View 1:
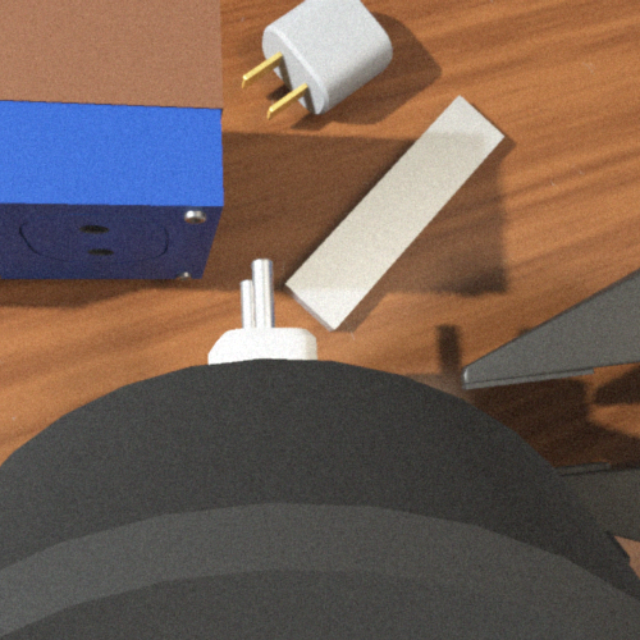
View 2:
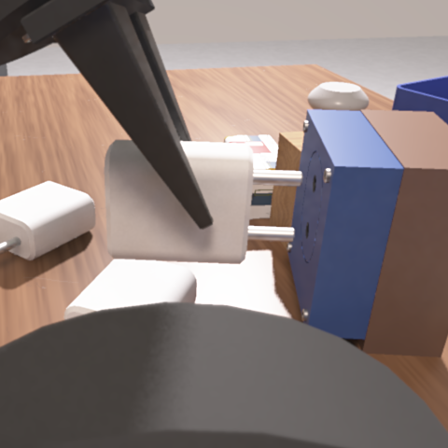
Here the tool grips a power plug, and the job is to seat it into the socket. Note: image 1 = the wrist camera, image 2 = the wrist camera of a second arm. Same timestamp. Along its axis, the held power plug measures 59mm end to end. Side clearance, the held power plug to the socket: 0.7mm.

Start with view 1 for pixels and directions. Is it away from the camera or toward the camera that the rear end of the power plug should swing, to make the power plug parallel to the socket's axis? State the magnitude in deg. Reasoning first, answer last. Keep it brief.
If it were straight, the power plug would be seen about 77° from end-on
It's seen about 77° from end-on
Its rear end leans 77 - 77 = 0°
So: 0°
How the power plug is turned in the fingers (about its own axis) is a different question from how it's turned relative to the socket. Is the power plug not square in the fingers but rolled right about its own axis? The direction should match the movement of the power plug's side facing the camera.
yes
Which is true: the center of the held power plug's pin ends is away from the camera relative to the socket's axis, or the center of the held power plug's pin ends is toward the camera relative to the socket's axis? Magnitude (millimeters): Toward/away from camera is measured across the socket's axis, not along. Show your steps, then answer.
View 1: tip at (255, 271), socket at (97, 241)
View 2: tip at (297, 207), socket at (310, 207)
Let g be the gap along the axis, d the offset away from view 1's camera, and s the offset to the right in view 1
s ≈ 35.5 mm
In view 1 it looks 5.5 mm out along the axis: 0.96 g + 0.27 d - 0.03 s = 5.5
In view 2 it looks 0.2 mm across the axis (down is positive): 0.93 d + 0.38 s = 0.2
Solving: g = 10.9 mm, d = -14.3 mm
So: toward, 14.3 mm
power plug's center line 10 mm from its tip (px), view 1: (257, 316)
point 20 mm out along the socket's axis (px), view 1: (97, 325)
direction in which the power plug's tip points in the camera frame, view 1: [-0.04, -0.99, 0.16]
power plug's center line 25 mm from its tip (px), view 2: (216, 204)
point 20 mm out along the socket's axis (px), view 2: (256, 205)
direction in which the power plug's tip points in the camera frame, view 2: [1.00, 0.05, -0.05]
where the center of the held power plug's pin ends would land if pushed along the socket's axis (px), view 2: (333, 209)
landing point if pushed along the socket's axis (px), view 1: (253, 223)
